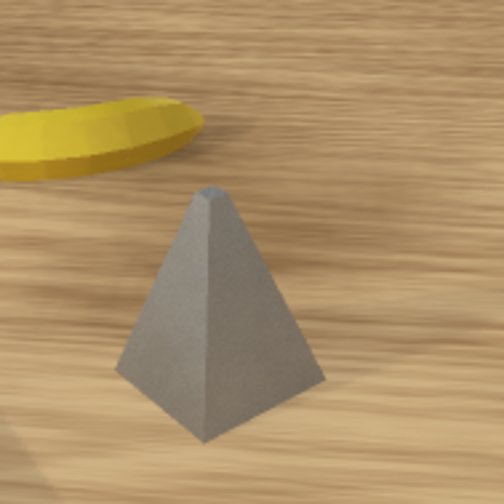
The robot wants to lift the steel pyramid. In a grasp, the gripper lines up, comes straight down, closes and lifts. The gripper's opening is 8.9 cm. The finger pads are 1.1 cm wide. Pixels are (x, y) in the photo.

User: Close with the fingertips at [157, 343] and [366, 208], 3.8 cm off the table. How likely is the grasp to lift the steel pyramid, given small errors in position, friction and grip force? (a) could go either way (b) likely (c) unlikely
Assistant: c
